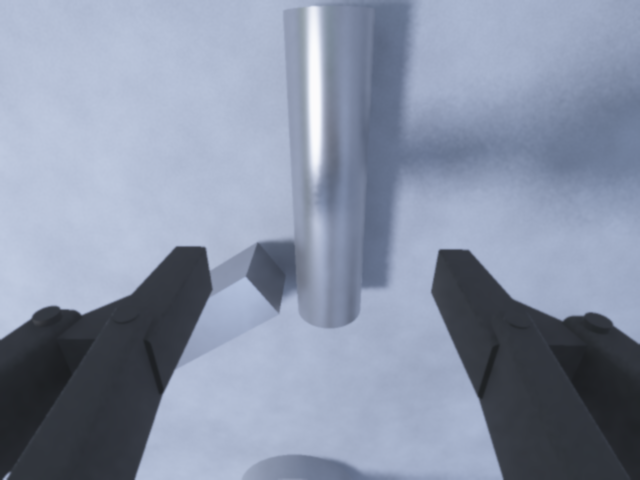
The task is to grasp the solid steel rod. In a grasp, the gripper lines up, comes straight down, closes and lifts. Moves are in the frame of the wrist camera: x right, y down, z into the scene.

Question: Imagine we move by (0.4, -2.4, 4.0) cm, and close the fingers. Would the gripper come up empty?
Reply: Yes

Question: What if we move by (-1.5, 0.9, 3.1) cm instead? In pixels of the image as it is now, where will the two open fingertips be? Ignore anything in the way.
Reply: (196, 287) and (367, 289)

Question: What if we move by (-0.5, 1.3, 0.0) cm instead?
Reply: (192, 317) and (417, 319)
